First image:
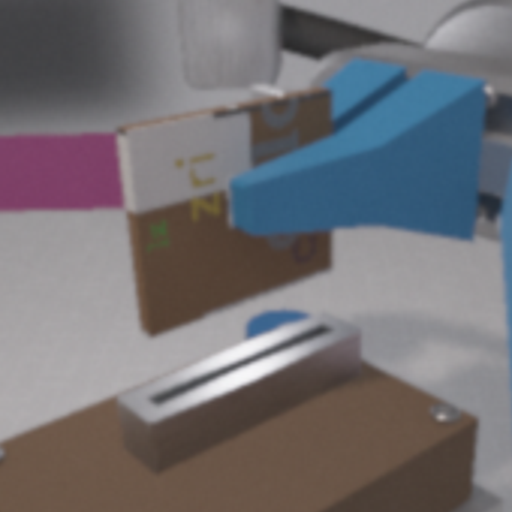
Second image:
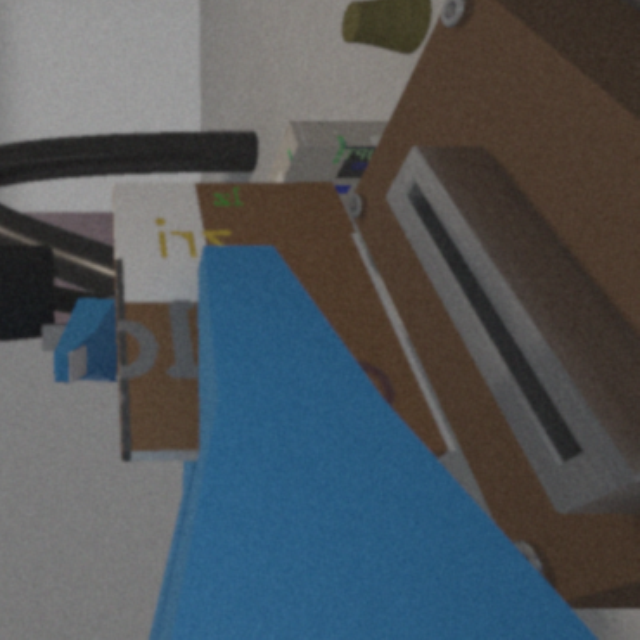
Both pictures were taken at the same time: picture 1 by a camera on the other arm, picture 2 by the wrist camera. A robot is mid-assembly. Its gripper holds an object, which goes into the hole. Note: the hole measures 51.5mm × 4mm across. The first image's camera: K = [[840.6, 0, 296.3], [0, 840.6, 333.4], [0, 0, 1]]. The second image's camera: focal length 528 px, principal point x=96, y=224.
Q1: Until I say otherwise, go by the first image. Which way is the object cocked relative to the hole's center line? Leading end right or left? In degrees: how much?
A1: 0.1° left

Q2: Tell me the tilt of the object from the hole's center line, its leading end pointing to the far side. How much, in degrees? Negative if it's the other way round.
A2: 0.0

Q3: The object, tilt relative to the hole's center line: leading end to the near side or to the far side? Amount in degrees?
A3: 0.0°

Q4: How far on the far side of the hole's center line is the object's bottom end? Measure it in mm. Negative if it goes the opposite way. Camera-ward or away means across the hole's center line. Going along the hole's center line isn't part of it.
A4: 0

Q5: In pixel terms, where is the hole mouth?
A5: x=247, y=361

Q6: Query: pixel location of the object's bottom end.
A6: x=243, y=300

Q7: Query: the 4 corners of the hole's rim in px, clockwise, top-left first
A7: x=147, y=397, x=323, y=323, x=334, y=329, x=157, y=404

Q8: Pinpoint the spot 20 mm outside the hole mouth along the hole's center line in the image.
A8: x=242, y=282

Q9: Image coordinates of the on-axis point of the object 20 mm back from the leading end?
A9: x=239, y=215

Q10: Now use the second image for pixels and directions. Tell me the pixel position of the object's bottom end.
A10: x=378, y=295

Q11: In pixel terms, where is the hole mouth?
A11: x=473, y=295

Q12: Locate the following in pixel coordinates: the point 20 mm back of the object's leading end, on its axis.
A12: x=256, y=295

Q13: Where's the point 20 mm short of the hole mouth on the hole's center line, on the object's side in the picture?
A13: x=351, y=295

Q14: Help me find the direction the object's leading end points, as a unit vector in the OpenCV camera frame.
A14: [1.00, 0.00, 0.00]

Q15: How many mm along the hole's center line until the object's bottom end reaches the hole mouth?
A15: 16 mm

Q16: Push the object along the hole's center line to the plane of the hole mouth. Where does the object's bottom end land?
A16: x=473, y=295

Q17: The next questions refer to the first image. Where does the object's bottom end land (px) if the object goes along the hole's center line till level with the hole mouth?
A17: x=247, y=360
